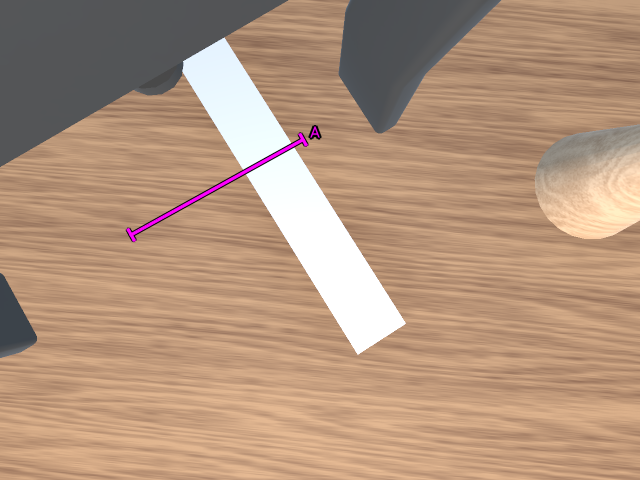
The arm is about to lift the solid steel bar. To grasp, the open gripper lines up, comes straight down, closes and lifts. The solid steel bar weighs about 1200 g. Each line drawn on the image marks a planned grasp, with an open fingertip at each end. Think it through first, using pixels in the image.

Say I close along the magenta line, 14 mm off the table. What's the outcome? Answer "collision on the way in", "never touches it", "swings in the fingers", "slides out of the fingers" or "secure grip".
Open fingertips: (131, 234) and (303, 139)
Way in: clear.
The fingers overlap it by 12 mm from their tips.
Width at the pads: 34 mm
Once gripped, the pads press on it about 15° from head-on.
Weight: about 1200 g
Center of mass: (286, 188), 20 mm horizontally from the middle of where it's gripped
That's more twist than the pads can resist.
Answer: swings in the fingers
